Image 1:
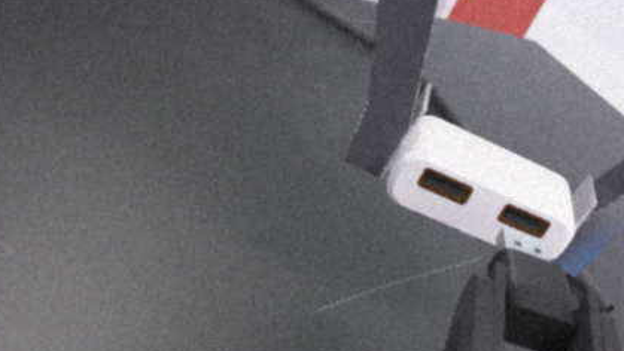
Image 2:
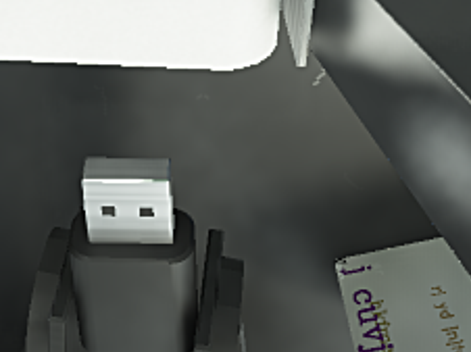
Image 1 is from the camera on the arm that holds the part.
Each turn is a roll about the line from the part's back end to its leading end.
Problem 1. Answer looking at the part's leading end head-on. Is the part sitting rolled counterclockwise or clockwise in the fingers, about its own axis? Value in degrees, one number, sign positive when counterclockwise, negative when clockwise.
6
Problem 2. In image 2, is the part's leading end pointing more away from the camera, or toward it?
toward
